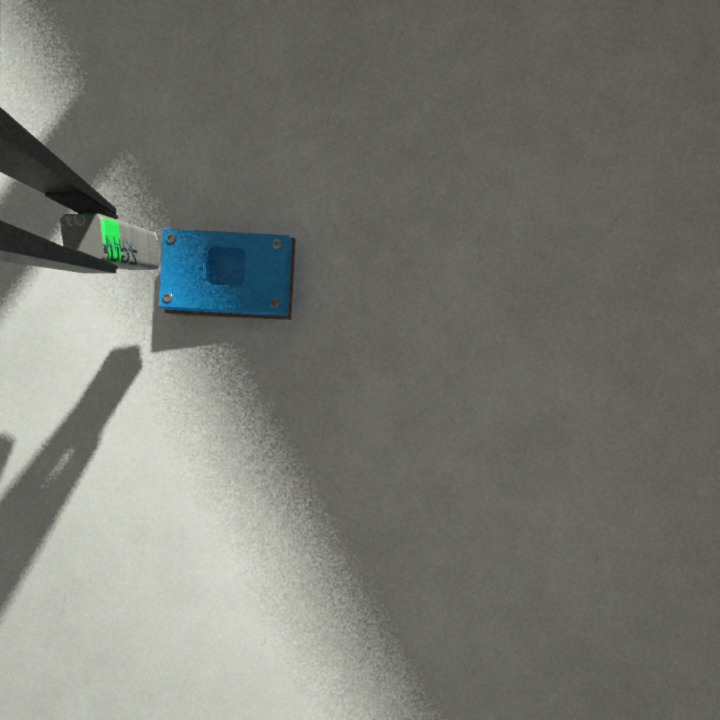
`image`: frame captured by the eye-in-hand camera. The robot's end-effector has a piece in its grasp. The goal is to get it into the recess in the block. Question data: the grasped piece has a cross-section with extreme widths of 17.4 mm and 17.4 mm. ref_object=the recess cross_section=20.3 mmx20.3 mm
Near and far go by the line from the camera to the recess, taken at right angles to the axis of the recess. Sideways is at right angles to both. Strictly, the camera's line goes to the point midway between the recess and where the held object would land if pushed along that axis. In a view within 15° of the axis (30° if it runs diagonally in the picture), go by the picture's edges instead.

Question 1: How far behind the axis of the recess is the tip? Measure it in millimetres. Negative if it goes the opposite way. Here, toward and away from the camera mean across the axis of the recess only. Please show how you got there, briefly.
Tip at (141, 251), recess at (224, 265)
Gap along the axis ≈ 20.9 mm
Pushed straight in, it lands at (166, 263)
Its miss has a component of 51.7 px away from the viewer
Scale that way ≈ 1.89 px/mm
Offset = 51.7 / 1.89 = 27.4 mm
Answer: 27.4

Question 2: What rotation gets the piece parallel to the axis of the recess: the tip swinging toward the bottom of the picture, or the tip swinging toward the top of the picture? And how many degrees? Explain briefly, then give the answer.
Tip at (141, 251)
30 mm back along its center line: (89, 239)
If it were straight, that would be at (92, 227)
The difference has a component of 12.2 px toward the bottom of the picture
At about 2.59 px/mm, that's 12.2 / 2.59 = 4.7 mm
Its back end leans asin(4.7 / 30) = 9° that way, so its tip points toward the top of the picture
Answer: down, 9°

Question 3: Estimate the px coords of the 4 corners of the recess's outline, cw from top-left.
(206, 245), (244, 247), (242, 285), (204, 283)

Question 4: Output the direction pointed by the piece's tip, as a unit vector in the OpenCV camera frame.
[0.05, -0.15, 0.99]

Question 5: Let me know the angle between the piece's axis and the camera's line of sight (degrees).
35°

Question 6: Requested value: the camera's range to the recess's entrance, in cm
20.5 cm
